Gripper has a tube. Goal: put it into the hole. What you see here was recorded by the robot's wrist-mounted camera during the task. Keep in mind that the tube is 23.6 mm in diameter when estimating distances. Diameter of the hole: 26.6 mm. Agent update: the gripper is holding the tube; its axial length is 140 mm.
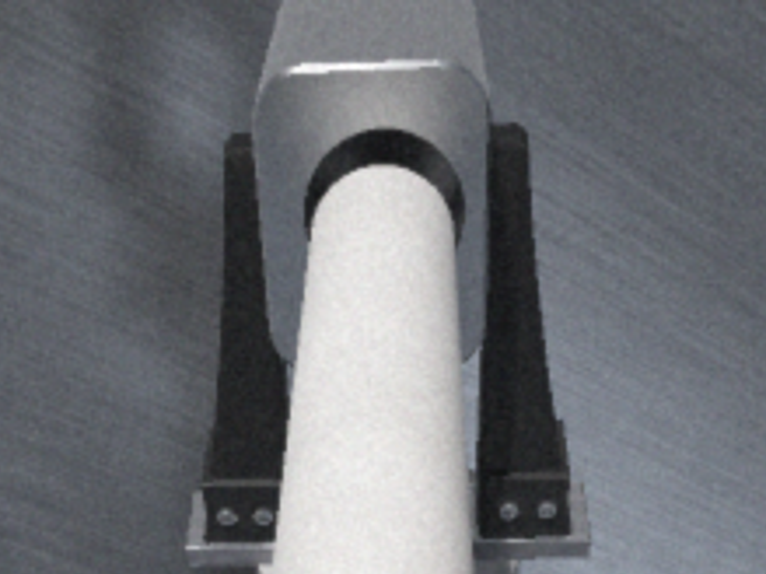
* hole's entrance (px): (384, 215)
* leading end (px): (382, 240)
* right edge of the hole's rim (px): (465, 216)
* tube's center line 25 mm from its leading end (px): (380, 309)
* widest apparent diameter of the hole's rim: 167 px
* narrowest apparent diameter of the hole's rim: 161 px
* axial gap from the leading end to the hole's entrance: 2 mm
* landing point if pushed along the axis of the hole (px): (382, 235)

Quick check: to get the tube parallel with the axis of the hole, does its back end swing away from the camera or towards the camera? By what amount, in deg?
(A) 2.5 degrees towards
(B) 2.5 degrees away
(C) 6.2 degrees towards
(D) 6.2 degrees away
A

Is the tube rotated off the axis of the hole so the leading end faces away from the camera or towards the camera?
towards

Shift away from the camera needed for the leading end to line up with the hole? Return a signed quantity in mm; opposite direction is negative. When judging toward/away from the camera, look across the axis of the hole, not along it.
-3
